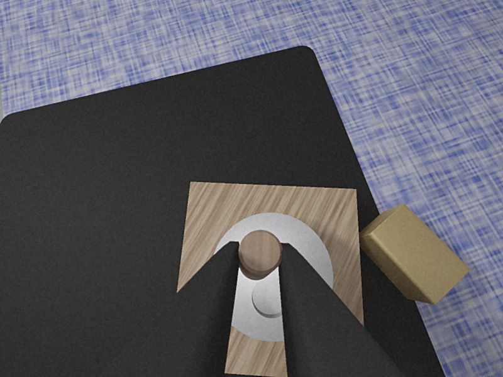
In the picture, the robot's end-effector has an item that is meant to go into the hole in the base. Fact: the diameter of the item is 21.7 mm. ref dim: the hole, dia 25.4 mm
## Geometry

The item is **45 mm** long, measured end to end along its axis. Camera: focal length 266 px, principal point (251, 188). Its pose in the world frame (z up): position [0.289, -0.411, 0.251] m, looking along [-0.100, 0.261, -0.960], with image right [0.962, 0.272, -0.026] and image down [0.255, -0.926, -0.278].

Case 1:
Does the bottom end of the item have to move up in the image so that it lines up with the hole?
No
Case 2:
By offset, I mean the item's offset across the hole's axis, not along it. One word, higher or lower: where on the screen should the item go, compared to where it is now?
lower
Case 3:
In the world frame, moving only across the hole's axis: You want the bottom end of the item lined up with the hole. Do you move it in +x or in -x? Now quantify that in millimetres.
15 mm +x
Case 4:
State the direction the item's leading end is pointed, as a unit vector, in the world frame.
[-0.04, -0.13, -0.99]
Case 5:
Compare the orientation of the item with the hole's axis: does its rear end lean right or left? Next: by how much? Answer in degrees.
4 deg right
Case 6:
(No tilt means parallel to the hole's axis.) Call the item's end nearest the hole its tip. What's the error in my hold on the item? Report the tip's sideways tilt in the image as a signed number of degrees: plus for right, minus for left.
-4°
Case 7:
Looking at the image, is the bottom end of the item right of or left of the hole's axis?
Left
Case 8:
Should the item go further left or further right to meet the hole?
right
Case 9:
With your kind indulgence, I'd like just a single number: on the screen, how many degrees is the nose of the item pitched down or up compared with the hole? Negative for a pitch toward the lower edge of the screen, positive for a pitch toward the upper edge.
-6°
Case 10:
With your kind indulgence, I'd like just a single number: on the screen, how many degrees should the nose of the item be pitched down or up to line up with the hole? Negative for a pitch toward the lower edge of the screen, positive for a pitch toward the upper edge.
+6°
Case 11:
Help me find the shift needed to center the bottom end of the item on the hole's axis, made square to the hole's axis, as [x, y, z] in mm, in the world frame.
[15.4, -18.0, 0.0]
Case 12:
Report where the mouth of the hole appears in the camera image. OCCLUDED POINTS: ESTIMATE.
(271, 297)
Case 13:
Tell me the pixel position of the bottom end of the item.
(255, 262)
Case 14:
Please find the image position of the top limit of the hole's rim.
(270, 276)
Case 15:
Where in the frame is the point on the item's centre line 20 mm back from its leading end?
(257, 258)
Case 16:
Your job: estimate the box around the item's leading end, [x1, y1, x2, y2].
[241, 248, 270, 278]
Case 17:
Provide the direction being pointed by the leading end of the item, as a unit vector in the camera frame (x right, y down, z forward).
[-0.04, 0.38, 0.92]
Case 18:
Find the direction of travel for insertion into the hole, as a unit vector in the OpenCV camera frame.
[0.03, 0.28, 0.96]
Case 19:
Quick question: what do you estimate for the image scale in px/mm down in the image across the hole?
1.6
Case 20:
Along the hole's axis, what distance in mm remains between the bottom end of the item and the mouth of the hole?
Can't tell exactly from nearly end-on: roughly 7 to 27 mm. A look from the side would settle it.
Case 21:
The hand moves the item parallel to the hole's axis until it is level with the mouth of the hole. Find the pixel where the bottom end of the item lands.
(255, 262)
